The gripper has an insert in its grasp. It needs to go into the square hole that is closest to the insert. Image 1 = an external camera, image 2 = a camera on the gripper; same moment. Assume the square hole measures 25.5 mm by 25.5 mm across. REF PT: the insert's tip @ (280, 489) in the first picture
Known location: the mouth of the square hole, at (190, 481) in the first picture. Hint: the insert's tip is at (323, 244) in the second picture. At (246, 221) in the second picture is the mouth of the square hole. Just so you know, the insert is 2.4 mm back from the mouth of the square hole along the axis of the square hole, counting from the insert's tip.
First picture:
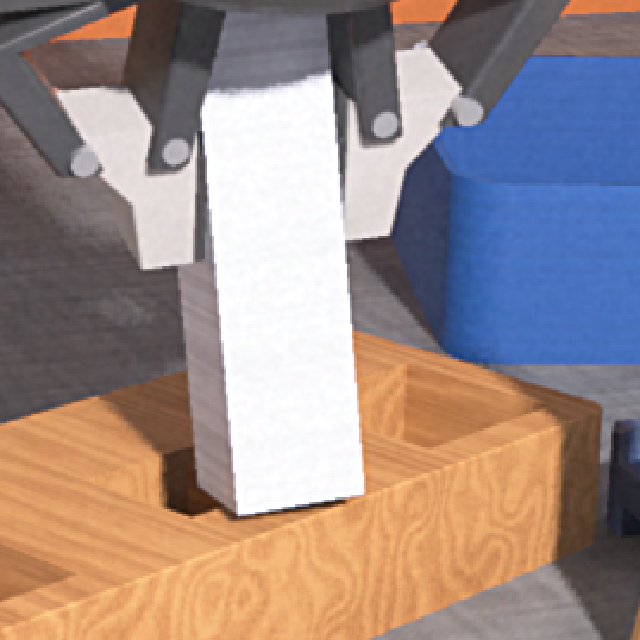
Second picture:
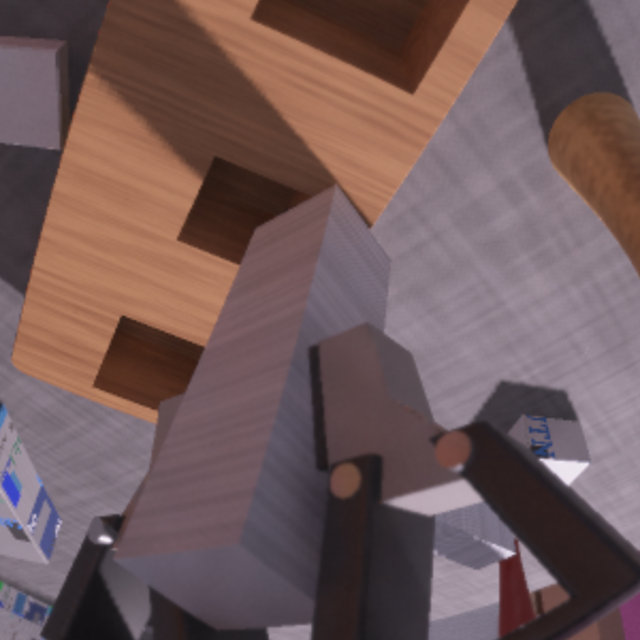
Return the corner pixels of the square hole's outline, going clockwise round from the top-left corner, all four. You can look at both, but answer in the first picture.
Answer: (86, 479), (189, 446), (293, 482), (191, 518)

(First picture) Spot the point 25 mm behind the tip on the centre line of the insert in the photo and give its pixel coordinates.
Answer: (267, 347)

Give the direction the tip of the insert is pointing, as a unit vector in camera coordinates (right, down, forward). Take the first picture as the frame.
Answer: [0.07, 0.97, 0.24]

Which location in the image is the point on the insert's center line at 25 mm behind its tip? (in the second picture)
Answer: (305, 315)

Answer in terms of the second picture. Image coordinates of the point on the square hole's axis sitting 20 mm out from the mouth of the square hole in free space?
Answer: (236, 278)

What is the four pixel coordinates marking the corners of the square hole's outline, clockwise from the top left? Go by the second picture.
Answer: (215, 155), (321, 200), (273, 279), (176, 240)

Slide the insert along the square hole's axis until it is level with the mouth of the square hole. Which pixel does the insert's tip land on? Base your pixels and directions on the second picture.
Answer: (323, 237)

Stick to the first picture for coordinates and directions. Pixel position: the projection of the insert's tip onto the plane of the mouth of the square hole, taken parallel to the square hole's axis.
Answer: (279, 501)

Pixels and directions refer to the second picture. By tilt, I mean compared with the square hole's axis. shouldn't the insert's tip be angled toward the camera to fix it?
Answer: yes

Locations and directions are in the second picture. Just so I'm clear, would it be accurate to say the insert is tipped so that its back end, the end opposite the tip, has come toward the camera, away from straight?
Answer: Yes

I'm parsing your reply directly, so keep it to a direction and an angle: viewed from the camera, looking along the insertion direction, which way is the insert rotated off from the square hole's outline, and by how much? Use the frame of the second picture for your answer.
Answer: clockwise 28°

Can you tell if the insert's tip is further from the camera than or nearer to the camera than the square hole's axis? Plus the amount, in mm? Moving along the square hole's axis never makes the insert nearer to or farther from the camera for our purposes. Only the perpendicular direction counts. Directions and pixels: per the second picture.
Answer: Further, 3 mm

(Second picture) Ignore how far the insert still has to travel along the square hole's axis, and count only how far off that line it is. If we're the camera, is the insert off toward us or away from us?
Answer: away from us

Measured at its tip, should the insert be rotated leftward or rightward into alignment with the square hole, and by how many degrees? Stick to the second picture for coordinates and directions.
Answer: Leftward, 8°
